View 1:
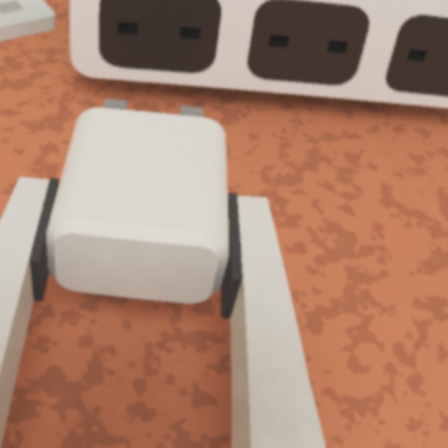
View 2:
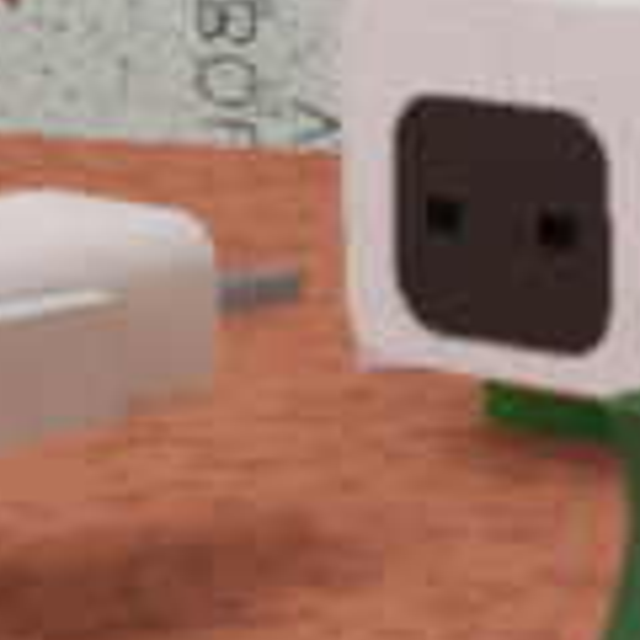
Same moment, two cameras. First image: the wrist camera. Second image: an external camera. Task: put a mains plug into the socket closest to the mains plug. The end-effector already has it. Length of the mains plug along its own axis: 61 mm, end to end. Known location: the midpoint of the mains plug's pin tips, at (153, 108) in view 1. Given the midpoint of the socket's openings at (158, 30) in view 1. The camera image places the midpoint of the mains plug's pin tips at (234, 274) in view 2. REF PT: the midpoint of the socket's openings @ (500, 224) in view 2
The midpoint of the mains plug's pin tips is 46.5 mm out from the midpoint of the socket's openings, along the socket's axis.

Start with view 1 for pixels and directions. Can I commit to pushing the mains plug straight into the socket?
Yes. It's lined up and straight, so slide it straight in.
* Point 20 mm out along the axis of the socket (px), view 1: (156, 60)
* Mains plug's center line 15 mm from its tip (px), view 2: (139, 291)
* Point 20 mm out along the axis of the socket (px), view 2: (389, 245)
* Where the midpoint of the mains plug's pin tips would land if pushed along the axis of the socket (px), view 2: (500, 224)
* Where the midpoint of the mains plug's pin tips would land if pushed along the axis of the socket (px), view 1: (158, 31)
